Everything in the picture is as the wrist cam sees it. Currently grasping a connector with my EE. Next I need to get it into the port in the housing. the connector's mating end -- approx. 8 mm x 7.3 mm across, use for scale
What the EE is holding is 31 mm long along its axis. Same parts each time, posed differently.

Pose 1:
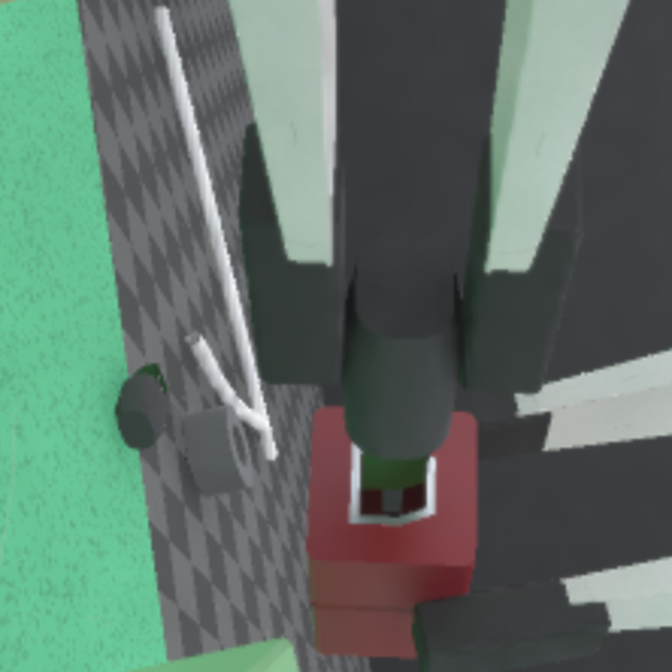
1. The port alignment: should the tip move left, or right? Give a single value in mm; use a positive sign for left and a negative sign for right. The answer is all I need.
0.0
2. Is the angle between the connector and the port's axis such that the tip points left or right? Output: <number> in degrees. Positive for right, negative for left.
0
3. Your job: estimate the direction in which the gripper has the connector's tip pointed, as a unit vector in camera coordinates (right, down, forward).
[-0.03, 0.35, 0.94]

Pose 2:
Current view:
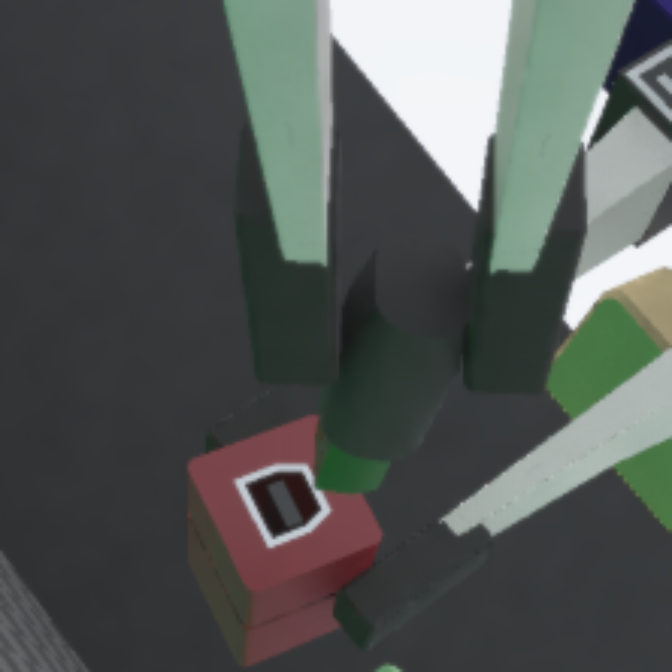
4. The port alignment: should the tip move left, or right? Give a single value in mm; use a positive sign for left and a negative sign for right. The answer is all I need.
6.2
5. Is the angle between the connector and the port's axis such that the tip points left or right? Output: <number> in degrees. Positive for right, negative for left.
-5
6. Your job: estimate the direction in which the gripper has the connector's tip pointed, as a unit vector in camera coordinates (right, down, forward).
[-0.26, 0.38, 0.89]

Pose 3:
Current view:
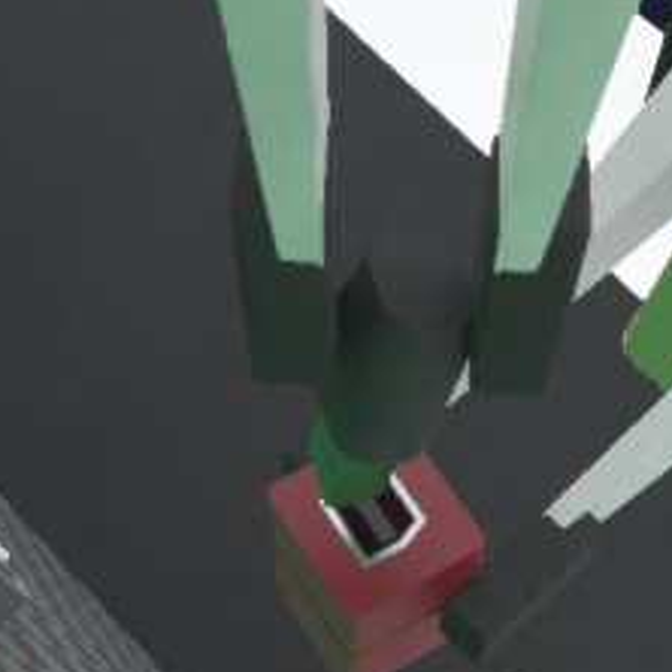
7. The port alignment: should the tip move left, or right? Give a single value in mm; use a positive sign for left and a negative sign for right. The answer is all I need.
-3.6
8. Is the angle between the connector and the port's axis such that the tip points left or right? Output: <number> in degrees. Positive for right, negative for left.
-11
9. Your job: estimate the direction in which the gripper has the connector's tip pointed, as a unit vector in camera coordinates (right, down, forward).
[-0.25, 0.44, 0.86]

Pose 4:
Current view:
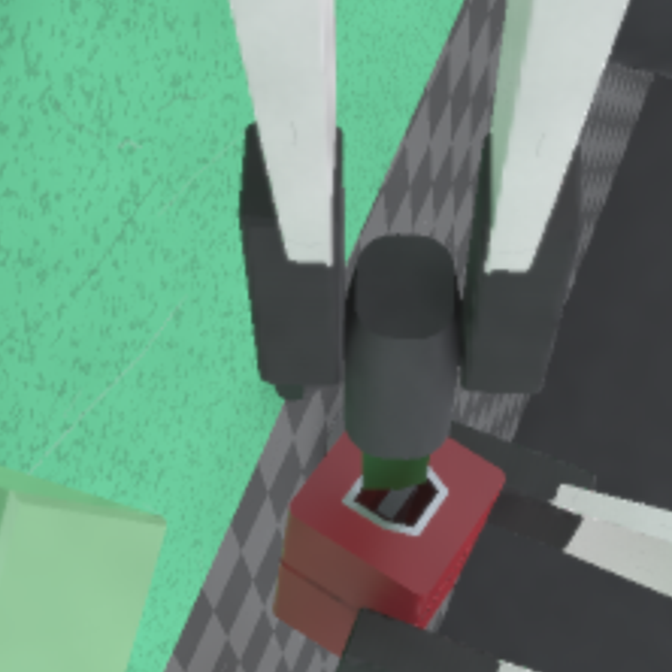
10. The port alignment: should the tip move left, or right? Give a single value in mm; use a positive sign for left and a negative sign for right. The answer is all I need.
-1.7
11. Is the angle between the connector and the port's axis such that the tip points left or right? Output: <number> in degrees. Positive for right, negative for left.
7
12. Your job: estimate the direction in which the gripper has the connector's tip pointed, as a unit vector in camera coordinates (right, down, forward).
[-0.03, 0.35, 0.94]

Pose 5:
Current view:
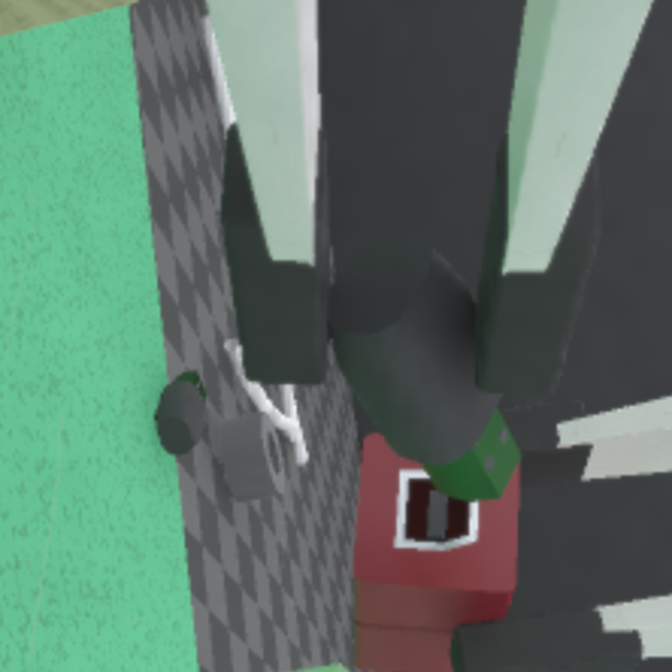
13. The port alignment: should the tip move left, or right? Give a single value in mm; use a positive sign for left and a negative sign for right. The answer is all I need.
4.4
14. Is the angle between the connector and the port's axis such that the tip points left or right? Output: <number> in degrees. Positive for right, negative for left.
24
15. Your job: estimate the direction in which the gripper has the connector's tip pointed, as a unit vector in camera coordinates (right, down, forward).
[0.36, 0.43, 0.83]

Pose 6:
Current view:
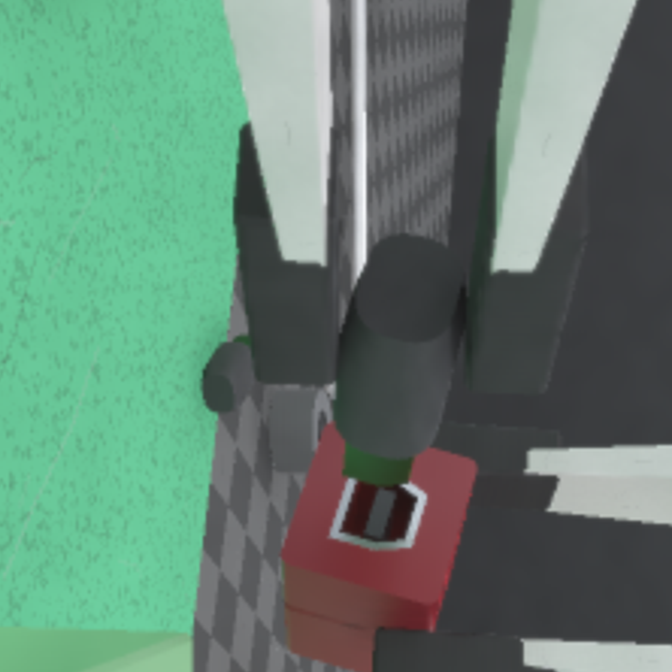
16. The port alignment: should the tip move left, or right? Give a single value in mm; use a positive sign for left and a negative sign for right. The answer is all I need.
-0.5
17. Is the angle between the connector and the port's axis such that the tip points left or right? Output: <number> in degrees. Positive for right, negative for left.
-2
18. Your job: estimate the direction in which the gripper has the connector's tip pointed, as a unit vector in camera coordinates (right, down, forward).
[-0.09, 0.33, 0.94]

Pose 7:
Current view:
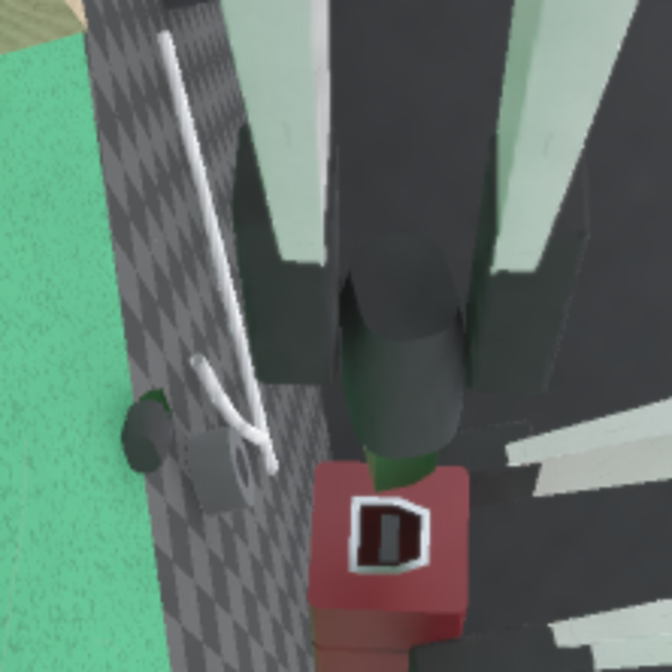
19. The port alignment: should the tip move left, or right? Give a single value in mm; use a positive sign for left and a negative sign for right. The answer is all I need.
0.4
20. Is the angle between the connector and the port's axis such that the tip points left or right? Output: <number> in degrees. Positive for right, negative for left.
1
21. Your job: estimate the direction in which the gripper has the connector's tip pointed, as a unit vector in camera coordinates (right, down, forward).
[-0.01, 0.34, 0.94]
